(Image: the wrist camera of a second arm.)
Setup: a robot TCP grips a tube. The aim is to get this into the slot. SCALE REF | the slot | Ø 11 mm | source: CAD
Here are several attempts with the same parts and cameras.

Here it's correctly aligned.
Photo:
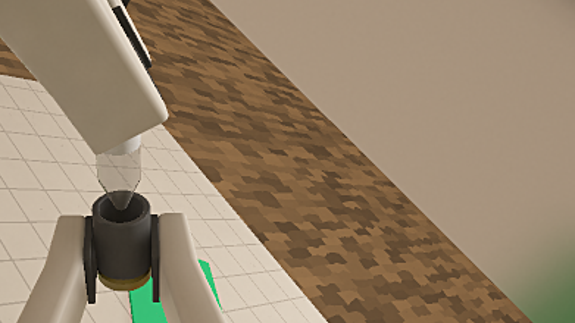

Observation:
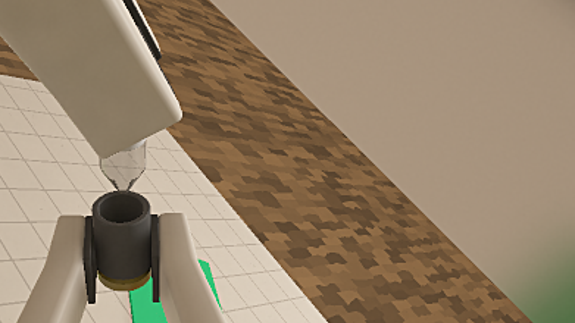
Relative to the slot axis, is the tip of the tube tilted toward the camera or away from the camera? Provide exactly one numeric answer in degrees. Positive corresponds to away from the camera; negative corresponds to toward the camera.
14

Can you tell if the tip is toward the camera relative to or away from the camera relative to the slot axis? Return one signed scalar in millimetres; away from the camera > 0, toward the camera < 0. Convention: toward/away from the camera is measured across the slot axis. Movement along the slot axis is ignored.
-4.2

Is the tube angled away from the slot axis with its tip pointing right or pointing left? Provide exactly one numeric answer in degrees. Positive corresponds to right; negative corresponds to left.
-1

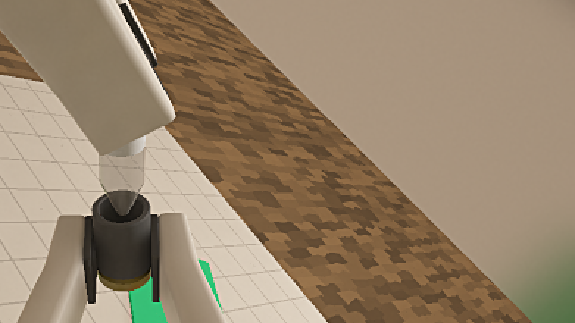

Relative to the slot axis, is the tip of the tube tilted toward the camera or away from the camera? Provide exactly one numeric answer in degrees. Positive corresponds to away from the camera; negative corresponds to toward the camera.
-2

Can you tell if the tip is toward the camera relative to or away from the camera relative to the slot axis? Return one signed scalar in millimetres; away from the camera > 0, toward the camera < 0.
-4.3

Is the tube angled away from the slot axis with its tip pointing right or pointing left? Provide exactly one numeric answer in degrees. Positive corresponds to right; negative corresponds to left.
-1

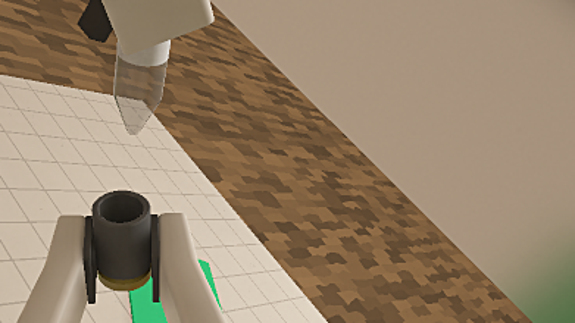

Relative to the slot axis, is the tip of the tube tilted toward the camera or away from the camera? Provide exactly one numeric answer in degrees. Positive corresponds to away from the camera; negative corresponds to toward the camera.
1

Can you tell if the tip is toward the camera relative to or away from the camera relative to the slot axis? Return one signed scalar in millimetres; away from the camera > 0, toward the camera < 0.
-2.0

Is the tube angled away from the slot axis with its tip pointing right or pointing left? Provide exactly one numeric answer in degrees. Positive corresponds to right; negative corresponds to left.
-8
